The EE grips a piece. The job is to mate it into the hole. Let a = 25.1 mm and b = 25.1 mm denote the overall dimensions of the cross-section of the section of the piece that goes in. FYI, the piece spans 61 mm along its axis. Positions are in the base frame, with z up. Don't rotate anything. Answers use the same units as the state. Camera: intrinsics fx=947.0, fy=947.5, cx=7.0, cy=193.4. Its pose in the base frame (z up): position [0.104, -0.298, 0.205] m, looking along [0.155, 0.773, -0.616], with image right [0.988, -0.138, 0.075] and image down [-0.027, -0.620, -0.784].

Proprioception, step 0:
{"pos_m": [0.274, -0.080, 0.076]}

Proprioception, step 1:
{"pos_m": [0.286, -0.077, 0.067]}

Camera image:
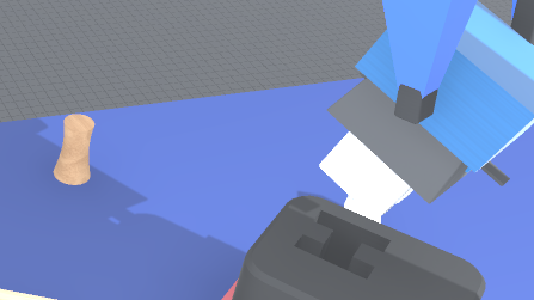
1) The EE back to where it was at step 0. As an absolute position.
[0.274, -0.080, 0.076]

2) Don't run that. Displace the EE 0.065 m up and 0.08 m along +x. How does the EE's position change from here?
[0.080, 0.000, 0.065]
